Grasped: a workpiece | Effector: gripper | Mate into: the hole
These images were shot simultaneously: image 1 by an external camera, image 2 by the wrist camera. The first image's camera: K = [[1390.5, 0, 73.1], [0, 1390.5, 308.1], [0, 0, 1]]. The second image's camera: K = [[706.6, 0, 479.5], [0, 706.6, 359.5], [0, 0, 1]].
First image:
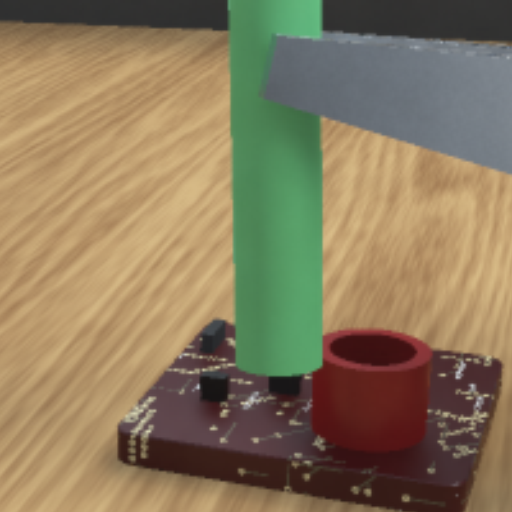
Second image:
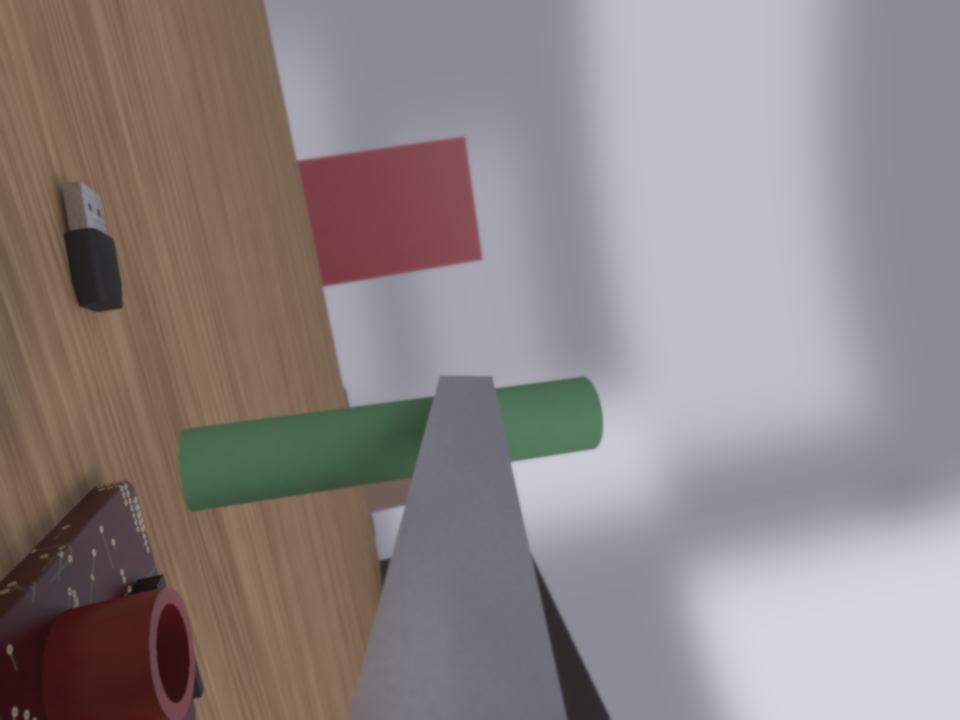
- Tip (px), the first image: [278, 363]
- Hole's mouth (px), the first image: [372, 349]
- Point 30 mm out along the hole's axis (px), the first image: [382, 203]
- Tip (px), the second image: [188, 469]
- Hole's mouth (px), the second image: [173, 652]
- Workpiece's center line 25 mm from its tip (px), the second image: [322, 450]
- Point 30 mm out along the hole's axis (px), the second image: [339, 614]
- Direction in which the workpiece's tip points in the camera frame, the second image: [-0.97, 0.12, -0.21]
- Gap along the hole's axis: 6.8 mm
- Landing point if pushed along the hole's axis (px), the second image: [150, 477]
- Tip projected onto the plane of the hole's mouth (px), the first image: [277, 397]
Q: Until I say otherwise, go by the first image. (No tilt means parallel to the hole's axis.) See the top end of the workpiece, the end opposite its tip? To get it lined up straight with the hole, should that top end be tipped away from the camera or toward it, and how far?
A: Toward the camera, 5 degrees.
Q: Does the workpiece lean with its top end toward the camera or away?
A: away
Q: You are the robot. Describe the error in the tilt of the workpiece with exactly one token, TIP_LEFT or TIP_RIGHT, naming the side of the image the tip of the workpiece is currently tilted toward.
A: TIP_RIGHT
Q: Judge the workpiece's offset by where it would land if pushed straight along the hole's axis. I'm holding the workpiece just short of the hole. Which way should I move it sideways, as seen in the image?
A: Right.
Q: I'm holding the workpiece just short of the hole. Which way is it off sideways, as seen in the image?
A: Left.
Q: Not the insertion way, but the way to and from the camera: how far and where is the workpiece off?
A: 26.7 mm too close to the camera
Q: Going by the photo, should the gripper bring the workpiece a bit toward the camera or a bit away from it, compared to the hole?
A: A bit away from the camera, 26.7 mm.
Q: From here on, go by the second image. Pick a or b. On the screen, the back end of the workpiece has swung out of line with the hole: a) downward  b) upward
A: a
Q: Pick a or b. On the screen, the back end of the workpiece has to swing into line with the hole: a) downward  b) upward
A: b
